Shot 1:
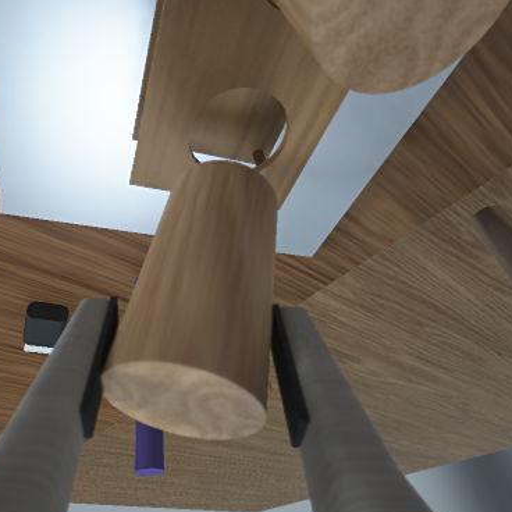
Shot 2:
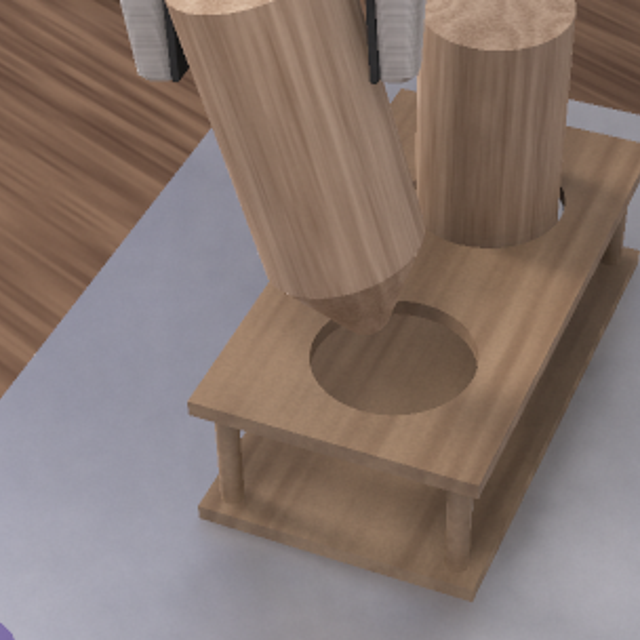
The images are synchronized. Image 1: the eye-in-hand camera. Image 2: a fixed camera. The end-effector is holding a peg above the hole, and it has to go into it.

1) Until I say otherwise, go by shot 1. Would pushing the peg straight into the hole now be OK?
Not yet. Swing the peg's rear end 14 degrees right and 7 degrees to the far side, pivoting on its tip. Move the peg 5.4 mm right and 2.9 mm to the near side. Then push it straight in.
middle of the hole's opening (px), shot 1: (238, 137)
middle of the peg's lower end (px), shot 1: (230, 170)
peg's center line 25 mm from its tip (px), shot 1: (219, 220)
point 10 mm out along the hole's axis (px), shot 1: (243, 154)
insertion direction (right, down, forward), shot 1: [-0.06, -0.74, 0.67]
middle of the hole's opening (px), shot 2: (393, 356)
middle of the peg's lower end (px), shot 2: (369, 322)
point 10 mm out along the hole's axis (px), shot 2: (394, 318)
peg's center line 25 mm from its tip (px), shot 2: (335, 219)
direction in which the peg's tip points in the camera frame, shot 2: [0.28, 0.70, 0.65]
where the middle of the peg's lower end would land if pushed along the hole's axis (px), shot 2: (370, 369)
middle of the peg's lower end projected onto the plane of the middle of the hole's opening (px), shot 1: (225, 149)

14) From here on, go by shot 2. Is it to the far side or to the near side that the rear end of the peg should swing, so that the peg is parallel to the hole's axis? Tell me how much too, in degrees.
4 degrees to the near side

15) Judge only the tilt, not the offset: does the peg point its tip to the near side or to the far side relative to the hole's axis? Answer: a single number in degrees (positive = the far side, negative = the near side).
-4
